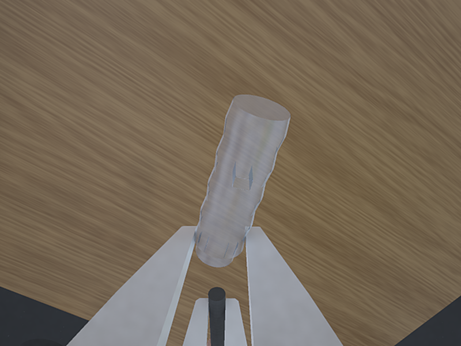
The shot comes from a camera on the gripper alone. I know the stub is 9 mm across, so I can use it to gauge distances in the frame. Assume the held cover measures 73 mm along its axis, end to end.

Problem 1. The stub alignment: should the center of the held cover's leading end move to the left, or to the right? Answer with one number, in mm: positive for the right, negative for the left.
0.3
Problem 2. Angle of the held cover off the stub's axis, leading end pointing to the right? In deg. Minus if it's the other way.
-14.9
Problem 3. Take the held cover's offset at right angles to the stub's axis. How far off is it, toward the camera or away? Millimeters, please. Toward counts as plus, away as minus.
+3.3 mm
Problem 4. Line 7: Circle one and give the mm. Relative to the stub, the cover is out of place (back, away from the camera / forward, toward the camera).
Forward, toward the camera, 3.3 mm
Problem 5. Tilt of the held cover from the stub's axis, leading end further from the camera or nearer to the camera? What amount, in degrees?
1.3 degrees further
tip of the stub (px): (216, 293)
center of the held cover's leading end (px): (214, 252)
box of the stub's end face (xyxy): [208, 287, 225, 301]
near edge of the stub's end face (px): (217, 301)
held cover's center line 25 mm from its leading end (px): (228, 210)
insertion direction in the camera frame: [0.00, 0.85, 0.52]
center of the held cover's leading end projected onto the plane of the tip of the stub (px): (216, 299)
